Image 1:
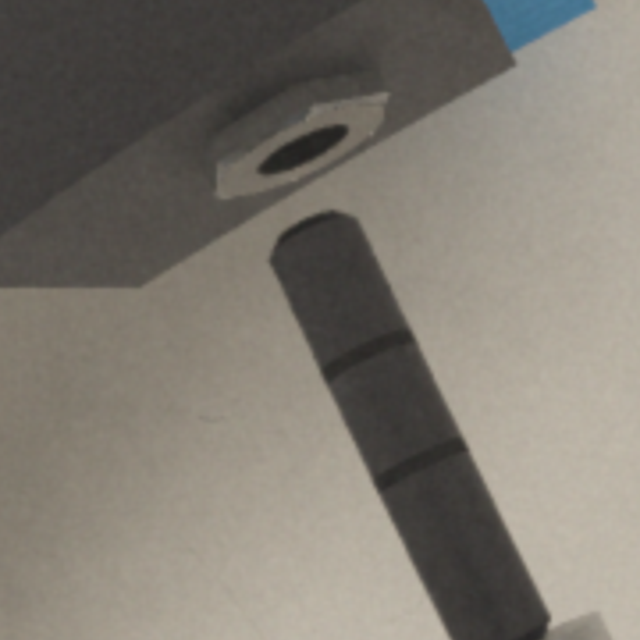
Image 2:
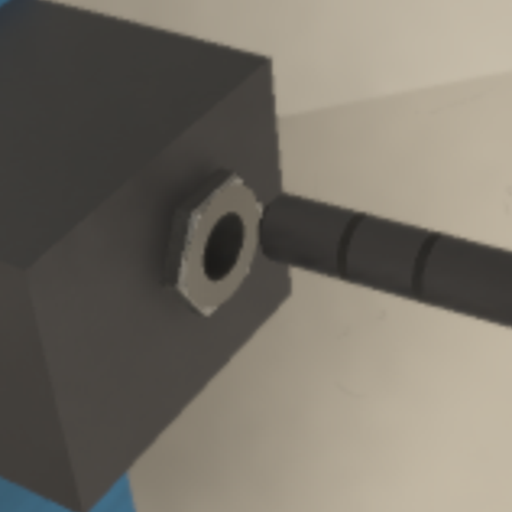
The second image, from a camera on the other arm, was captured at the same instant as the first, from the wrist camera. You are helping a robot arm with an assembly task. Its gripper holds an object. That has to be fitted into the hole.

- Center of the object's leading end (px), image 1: [308, 227]
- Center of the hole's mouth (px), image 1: [302, 150]
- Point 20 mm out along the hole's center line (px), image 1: [430, 410]
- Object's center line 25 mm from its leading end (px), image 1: [477, 581]
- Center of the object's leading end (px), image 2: [270, 224]
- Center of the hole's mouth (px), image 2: [223, 246]
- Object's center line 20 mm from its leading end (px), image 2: [465, 277]
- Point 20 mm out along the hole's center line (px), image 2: [405, 309]
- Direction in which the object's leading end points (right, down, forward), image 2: [-0.87, -0.24, 0.43]
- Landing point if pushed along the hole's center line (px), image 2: [216, 206]
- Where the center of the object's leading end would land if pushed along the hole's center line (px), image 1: [268, 145]
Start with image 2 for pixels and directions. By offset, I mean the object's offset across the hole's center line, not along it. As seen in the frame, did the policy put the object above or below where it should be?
Above
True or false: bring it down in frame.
True
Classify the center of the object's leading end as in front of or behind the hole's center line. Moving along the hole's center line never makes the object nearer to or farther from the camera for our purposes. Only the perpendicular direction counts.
In front
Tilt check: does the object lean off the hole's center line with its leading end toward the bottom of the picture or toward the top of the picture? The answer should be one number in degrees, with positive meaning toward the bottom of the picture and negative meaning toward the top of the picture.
3
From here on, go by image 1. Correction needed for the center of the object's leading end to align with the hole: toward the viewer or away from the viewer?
Away
